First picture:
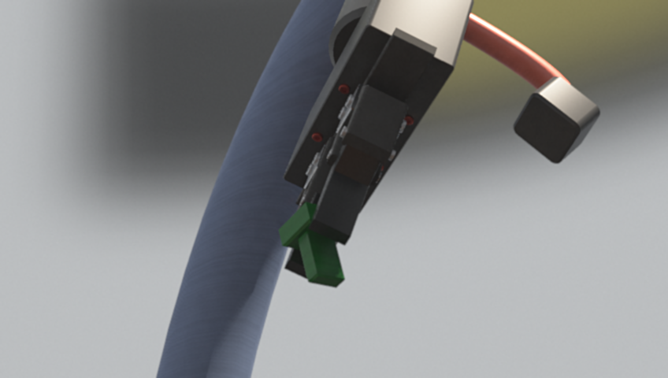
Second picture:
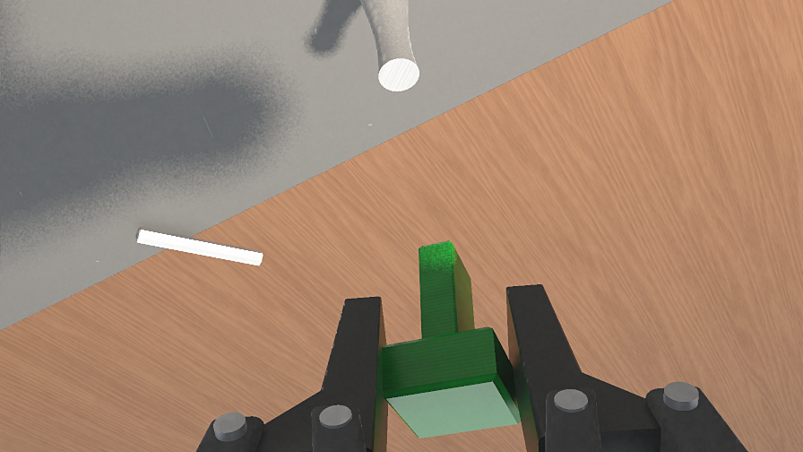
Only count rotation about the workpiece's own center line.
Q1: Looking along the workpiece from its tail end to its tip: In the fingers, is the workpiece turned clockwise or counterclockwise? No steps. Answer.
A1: counterclockwise
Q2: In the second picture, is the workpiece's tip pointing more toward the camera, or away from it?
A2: away
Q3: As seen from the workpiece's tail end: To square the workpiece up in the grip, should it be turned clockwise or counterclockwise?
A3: clockwise
